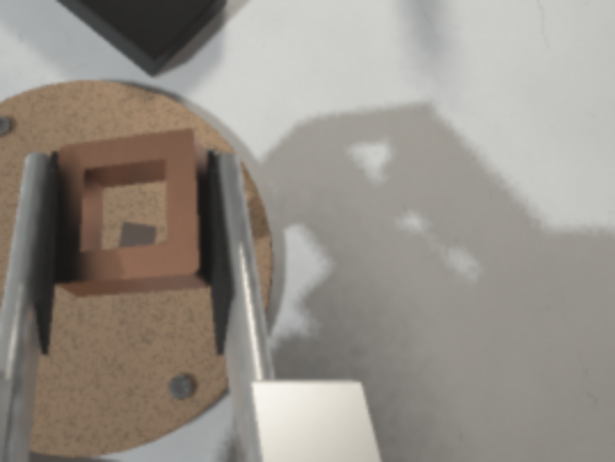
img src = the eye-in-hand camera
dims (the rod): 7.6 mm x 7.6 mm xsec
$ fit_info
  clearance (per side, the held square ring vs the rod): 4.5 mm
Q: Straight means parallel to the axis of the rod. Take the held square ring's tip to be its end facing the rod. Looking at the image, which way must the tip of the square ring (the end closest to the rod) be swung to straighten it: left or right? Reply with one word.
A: left

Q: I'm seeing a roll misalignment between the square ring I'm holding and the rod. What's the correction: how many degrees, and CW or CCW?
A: 9.5° CW

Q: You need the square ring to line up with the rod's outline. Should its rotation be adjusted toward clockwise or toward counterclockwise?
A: It should be adjusted toward clockwise.

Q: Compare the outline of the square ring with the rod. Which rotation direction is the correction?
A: Clockwise
